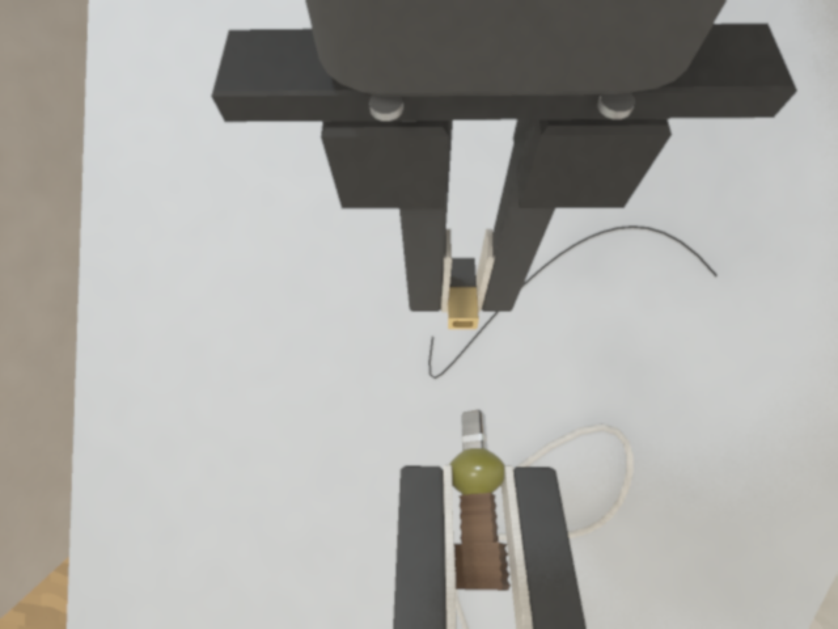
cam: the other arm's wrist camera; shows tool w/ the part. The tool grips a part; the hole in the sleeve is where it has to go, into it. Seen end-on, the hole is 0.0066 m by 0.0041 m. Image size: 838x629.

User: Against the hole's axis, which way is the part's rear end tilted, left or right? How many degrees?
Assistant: 0°
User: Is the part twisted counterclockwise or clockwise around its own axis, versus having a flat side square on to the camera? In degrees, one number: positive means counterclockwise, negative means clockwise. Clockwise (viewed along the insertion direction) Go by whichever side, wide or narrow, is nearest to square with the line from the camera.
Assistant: 22
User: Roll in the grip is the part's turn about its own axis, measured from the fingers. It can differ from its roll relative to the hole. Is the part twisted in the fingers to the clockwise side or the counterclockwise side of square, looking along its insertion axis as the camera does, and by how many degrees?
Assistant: the counterclockwise side, 28 degrees
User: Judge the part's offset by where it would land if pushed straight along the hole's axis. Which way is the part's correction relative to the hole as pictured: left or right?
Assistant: Left
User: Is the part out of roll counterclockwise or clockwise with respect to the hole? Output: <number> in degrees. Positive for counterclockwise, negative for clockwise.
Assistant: 28
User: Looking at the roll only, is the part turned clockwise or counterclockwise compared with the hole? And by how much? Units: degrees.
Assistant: counterclockwise, 28°
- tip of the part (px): (473, 412)
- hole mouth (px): (463, 324)
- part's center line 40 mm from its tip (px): (481, 582)
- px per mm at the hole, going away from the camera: 1.6
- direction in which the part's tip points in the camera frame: [0.01, -0.86, 0.51]
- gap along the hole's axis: 29.0 mm
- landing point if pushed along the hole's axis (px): (468, 320)
